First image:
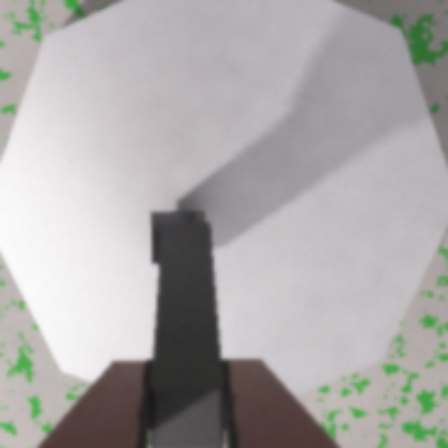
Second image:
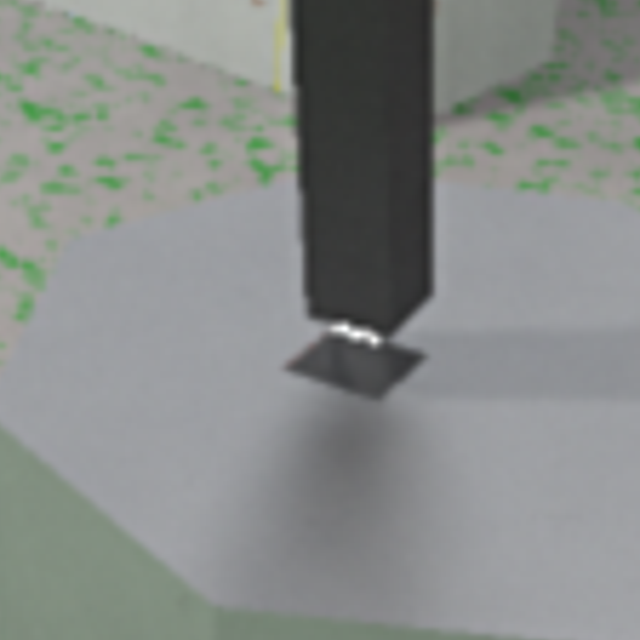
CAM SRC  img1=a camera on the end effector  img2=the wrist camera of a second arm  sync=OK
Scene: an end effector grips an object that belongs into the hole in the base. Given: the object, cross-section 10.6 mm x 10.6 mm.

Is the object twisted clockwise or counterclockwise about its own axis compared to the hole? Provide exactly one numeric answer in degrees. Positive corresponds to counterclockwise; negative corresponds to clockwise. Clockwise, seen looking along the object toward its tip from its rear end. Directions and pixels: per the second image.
0
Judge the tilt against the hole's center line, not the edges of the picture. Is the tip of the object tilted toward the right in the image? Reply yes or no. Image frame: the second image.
yes
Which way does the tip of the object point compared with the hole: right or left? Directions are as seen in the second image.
Right
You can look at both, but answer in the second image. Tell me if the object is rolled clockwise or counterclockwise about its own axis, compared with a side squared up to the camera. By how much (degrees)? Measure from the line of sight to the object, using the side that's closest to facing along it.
Hard to tell from this view: somewhere between 43° clockwise and 15° clockwise. A closer look or another angle would help.
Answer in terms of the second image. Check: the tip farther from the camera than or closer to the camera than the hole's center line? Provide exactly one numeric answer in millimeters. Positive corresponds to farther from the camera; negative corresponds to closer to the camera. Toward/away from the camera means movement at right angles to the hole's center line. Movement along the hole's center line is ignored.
-0.5
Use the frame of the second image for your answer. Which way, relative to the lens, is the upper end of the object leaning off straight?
Toward the lens
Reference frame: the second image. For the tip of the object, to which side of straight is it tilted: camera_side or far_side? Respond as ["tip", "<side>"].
["tip", "far_side"]
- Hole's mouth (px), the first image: (178, 237)
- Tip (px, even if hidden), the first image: (186, 244)
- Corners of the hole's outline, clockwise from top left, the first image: (150, 212), (205, 210), (205, 262), (152, 264)
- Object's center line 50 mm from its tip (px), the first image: (186, 335)
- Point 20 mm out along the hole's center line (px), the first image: (183, 259)
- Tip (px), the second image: (370, 310)
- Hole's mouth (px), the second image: (355, 361)
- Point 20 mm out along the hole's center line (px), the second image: (368, 200)
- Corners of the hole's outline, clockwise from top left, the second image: (282, 368), (334, 325), (426, 355), (378, 400)
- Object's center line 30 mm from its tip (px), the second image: (363, 55)
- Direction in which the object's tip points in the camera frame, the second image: [-0.01, 0.81, 0.59]
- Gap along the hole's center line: 7.1 mm
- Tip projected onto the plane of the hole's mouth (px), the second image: (366, 365)
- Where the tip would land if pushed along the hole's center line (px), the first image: (184, 237)
